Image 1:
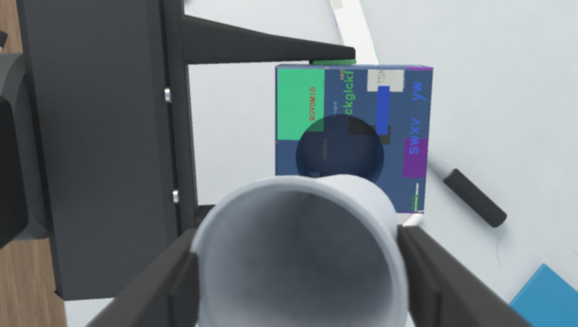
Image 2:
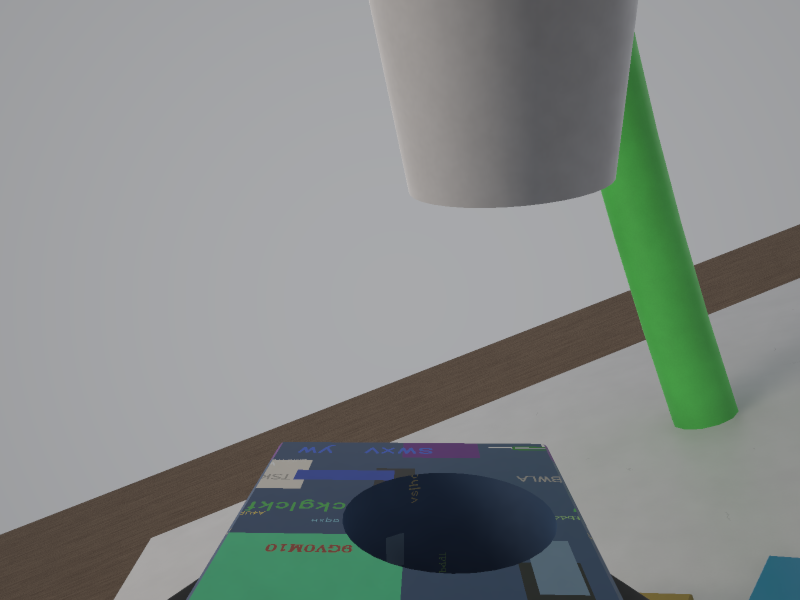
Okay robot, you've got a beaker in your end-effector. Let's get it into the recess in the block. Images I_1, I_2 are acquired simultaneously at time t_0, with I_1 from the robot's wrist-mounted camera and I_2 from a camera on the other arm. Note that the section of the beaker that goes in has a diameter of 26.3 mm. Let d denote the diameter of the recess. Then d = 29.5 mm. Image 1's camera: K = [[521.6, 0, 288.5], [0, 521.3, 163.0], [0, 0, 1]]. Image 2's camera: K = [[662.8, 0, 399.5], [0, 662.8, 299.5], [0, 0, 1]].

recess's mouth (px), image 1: (339, 158)
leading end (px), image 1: (345, 226)
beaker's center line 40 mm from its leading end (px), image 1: (300, 278)
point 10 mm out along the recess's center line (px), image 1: (340, 164)
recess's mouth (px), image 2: (448, 515)
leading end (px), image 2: (509, 181)
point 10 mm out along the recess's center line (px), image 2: (448, 446)
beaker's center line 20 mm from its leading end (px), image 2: (502, 15)
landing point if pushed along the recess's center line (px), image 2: (503, 513)
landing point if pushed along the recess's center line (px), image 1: (340, 180)

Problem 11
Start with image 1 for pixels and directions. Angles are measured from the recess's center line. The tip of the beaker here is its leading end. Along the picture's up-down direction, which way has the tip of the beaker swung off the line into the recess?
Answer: Downward

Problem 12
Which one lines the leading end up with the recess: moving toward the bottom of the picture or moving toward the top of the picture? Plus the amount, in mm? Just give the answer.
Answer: up, 8 mm

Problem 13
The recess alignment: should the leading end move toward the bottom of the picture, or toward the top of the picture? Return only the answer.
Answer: up

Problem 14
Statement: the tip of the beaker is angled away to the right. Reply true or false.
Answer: true

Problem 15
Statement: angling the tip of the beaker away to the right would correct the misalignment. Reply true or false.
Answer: false

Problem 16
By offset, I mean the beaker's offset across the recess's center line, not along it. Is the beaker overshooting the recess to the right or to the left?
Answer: right

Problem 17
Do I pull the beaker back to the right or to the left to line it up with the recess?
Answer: left

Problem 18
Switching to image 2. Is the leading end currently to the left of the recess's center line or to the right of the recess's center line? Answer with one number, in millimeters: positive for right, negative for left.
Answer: +8

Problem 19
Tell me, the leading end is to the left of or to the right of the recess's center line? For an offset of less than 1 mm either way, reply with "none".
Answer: right
